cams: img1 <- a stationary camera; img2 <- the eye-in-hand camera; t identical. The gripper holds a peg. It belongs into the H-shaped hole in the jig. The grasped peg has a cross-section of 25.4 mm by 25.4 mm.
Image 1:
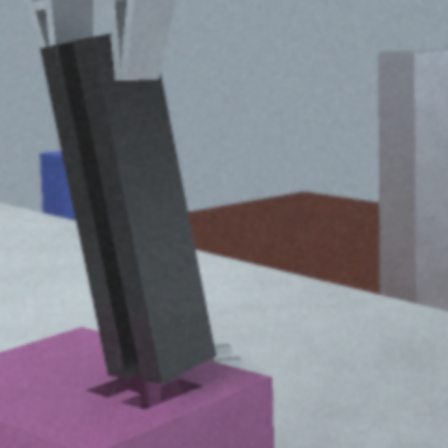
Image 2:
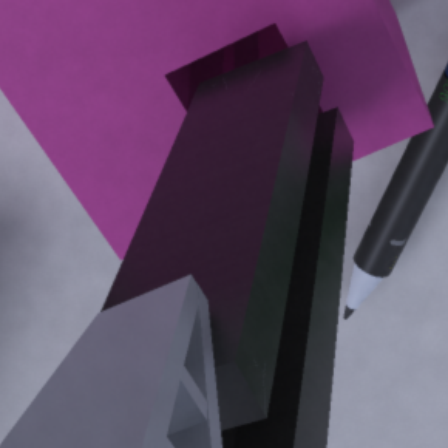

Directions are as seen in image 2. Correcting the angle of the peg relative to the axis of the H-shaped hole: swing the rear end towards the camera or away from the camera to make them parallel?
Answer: Away
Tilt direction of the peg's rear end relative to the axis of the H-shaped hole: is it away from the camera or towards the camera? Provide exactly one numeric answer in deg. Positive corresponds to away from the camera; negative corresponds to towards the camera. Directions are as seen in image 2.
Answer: -4.4
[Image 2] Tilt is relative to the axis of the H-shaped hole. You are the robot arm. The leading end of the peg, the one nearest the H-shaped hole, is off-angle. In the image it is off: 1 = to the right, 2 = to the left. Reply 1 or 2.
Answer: 1
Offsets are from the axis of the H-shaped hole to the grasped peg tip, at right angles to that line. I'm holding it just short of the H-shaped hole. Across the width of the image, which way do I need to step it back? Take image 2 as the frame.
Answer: To the left.
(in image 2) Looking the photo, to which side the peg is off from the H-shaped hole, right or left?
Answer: Right
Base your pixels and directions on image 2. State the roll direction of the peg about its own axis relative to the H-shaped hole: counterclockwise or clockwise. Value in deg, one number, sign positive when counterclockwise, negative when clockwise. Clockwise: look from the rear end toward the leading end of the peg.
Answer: -1.2
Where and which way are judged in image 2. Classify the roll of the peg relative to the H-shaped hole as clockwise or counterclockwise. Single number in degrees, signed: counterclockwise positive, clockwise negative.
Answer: -1.2
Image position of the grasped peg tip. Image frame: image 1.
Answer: (162, 366)
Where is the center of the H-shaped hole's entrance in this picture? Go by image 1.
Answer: (144, 388)
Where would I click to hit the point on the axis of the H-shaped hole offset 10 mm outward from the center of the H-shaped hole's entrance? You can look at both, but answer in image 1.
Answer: (143, 358)
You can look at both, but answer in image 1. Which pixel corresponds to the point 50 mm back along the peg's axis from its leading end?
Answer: (131, 216)
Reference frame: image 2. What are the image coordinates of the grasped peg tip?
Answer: (276, 112)
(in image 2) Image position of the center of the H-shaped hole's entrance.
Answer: (247, 98)
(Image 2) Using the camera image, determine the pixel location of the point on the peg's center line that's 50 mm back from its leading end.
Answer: (247, 230)
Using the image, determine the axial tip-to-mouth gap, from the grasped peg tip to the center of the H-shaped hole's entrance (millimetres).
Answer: 6 mm
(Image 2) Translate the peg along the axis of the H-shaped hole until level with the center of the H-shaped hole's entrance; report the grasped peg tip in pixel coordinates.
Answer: (275, 98)
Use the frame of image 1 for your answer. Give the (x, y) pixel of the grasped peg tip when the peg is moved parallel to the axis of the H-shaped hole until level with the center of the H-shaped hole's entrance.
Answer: (162, 385)
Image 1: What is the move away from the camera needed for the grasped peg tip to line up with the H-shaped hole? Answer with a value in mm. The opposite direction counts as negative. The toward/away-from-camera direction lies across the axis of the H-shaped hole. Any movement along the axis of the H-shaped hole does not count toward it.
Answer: -2
